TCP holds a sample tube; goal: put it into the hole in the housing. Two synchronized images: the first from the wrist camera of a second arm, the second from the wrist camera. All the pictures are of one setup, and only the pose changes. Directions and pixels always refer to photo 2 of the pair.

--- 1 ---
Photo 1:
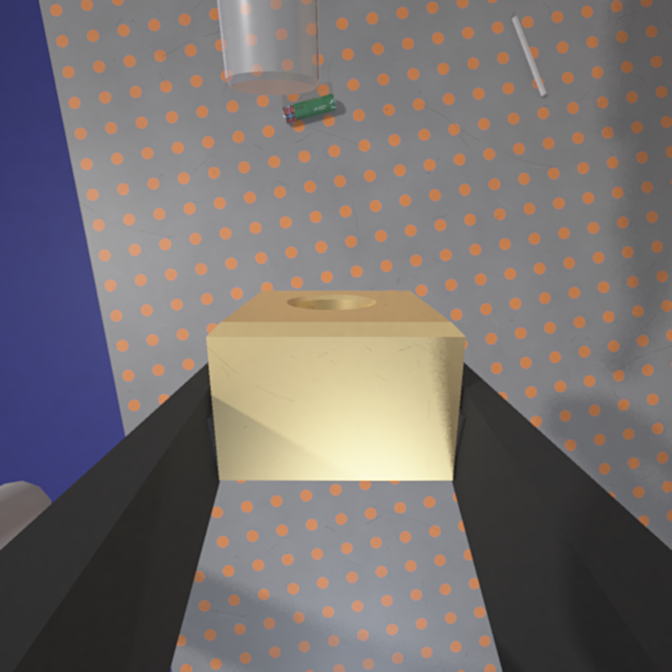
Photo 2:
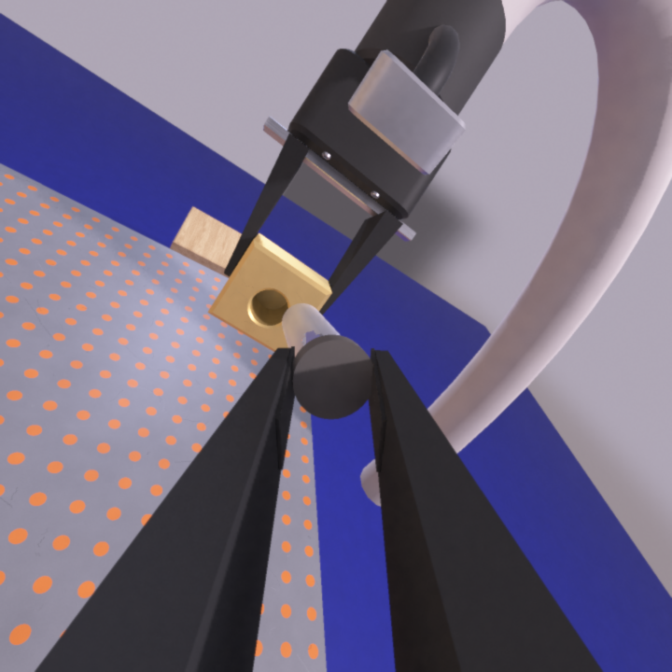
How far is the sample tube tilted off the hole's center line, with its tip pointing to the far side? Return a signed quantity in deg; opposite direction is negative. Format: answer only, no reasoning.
8
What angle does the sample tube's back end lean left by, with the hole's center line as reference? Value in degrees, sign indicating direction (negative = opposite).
-5
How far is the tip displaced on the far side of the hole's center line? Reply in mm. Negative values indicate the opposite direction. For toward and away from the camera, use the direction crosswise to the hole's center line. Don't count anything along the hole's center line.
-8.7
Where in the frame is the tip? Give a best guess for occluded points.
(301, 322)
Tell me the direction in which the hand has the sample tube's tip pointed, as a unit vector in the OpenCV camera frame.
[-0.20, -0.23, 0.95]

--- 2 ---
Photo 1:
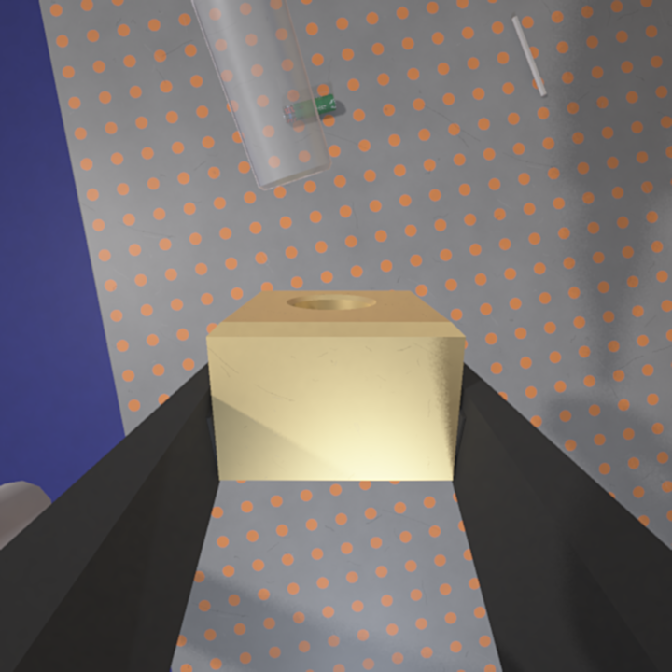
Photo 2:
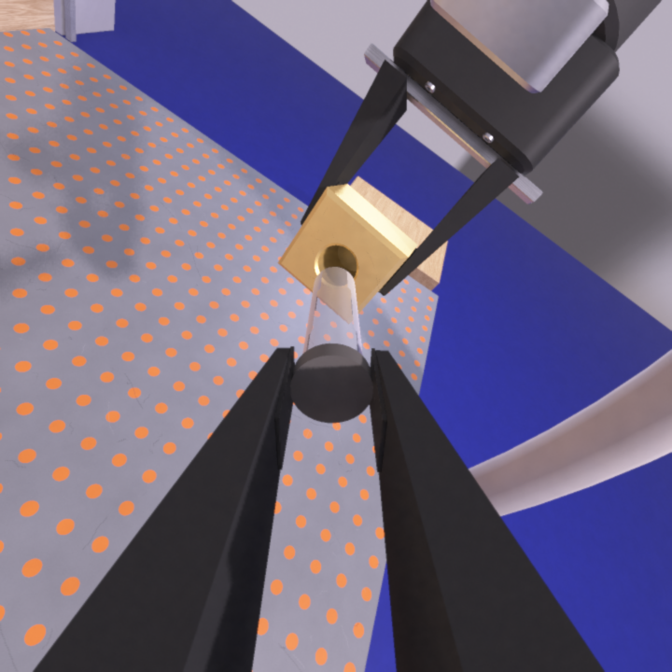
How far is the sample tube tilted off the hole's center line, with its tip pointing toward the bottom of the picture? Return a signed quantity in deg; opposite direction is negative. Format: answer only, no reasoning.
-4
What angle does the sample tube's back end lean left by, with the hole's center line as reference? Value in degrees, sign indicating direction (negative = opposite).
-18
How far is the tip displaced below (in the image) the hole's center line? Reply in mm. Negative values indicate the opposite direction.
1.0
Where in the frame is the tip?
(334, 286)
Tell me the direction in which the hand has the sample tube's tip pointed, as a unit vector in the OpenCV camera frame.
[0.01, -0.47, 0.88]

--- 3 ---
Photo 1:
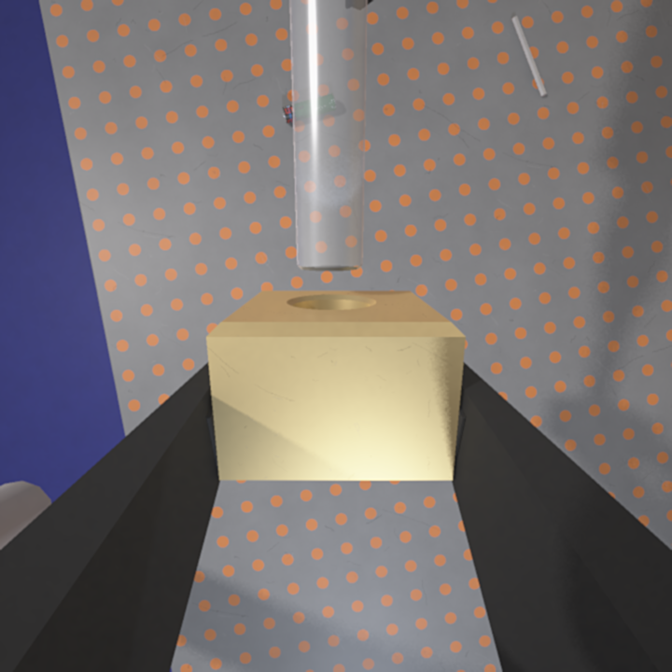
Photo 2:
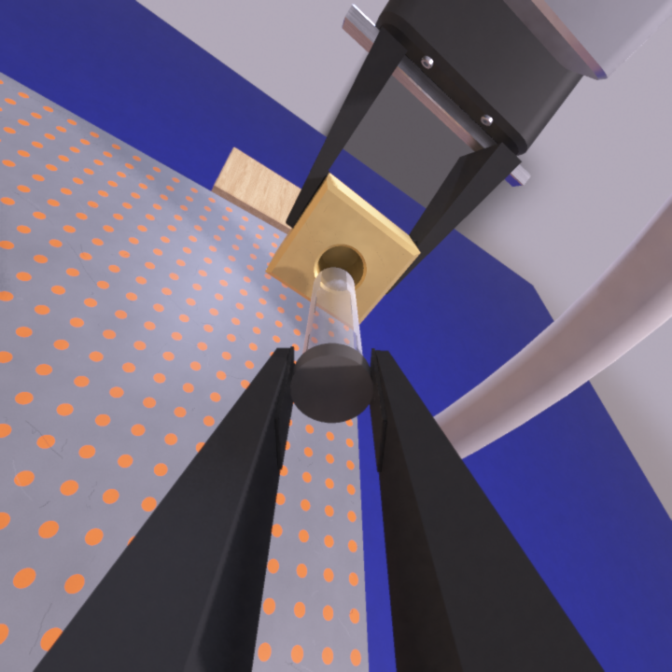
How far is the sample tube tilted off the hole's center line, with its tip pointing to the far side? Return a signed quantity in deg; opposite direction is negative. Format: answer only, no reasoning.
0
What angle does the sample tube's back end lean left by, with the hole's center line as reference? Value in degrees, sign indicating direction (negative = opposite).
0
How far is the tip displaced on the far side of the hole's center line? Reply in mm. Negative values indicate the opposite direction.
4.6
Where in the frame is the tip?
(333, 286)
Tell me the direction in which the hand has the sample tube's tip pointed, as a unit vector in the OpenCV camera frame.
[0.00, -0.47, 0.88]
